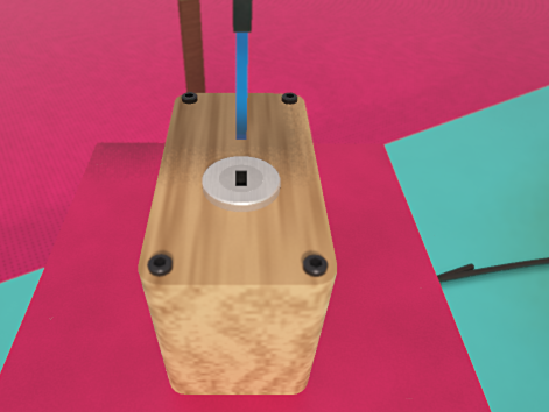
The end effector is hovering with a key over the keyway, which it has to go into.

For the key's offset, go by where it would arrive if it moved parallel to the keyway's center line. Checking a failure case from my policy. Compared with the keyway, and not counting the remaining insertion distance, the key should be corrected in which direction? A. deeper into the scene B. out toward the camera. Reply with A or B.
B
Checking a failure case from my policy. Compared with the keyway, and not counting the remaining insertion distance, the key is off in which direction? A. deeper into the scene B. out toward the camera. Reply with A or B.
A
